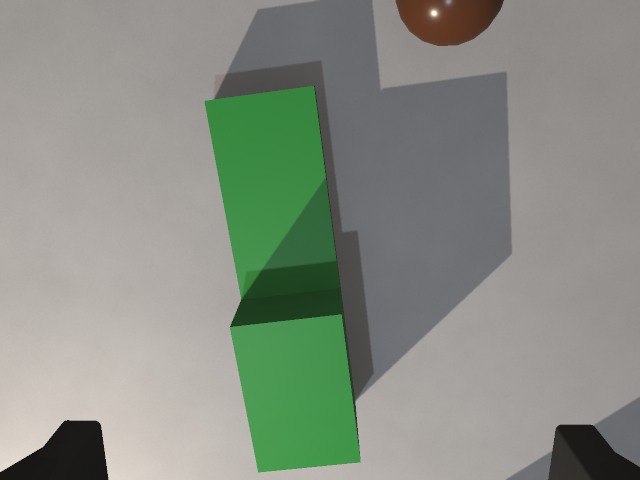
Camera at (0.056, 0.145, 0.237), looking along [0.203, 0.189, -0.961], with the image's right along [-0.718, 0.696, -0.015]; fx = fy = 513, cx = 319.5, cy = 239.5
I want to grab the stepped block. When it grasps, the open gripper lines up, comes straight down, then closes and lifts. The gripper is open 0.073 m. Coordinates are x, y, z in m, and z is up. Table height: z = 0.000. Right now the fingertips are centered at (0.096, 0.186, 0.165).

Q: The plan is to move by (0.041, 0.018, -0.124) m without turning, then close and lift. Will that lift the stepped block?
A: Yes

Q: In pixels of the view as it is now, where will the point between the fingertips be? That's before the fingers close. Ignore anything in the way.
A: (285, 339)

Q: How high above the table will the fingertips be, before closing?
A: 0.041 m

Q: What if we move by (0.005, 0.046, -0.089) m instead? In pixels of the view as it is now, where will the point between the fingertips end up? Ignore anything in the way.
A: (406, 373)

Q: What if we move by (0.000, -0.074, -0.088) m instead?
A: (157, 109)
